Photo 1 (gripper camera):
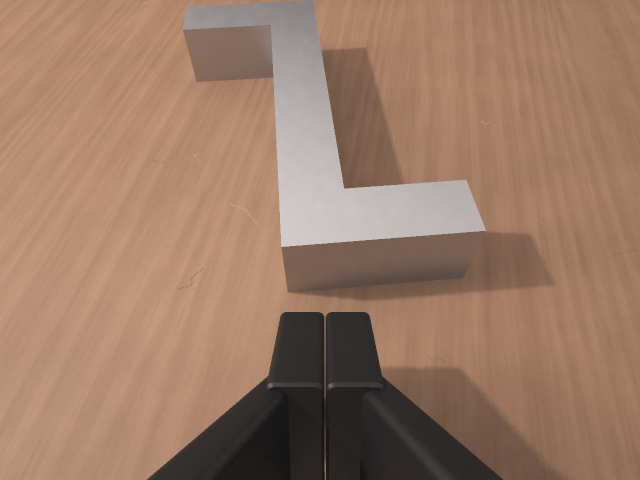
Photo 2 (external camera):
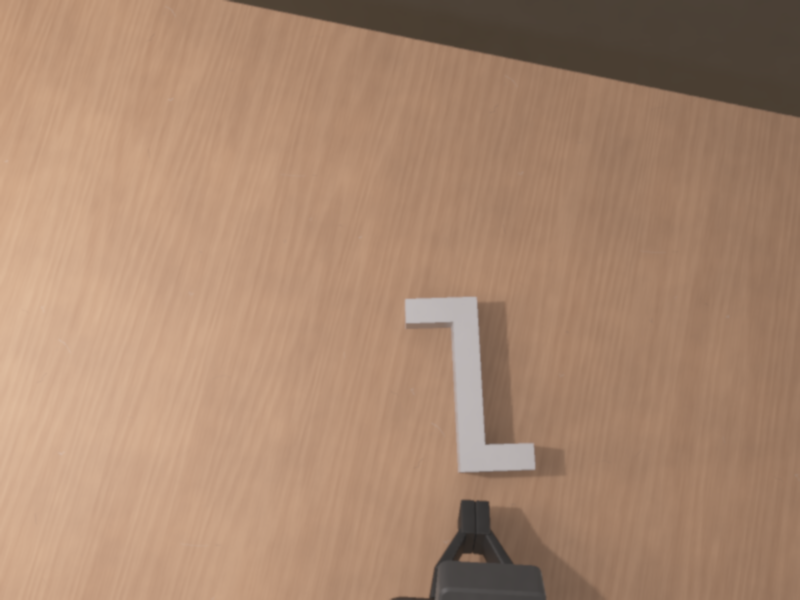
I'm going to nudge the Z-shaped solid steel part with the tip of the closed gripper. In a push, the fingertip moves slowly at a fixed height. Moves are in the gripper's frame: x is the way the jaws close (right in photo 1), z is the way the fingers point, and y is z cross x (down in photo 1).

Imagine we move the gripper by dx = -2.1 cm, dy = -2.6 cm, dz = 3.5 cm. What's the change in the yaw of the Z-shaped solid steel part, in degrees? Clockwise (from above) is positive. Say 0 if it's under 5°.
9
